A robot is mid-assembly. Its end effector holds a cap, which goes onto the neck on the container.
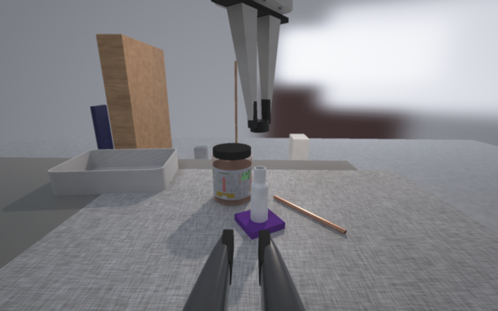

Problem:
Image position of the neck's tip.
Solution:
(260, 167)

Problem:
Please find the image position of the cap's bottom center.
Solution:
(259, 130)

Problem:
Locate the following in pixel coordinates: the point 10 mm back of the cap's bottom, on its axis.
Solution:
(259, 122)

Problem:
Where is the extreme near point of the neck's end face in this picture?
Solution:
(260, 170)

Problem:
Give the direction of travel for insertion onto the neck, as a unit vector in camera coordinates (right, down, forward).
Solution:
[-0.01, 0.96, 0.29]

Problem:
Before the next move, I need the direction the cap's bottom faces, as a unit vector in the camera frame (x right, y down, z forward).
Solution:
[0.04, 0.96, 0.29]

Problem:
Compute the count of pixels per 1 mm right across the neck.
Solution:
0.8

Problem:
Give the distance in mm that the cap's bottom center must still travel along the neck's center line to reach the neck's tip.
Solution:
47 mm

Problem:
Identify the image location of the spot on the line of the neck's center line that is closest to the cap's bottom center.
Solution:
(260, 131)

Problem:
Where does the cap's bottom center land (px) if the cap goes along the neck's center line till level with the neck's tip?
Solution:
(259, 167)

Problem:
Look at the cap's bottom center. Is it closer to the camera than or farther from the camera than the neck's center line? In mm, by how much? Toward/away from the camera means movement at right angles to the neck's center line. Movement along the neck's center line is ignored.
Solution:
Unclear from this view: probably between 1 mm farther and 17 mm farther. I'd look again from closer, or from another side.
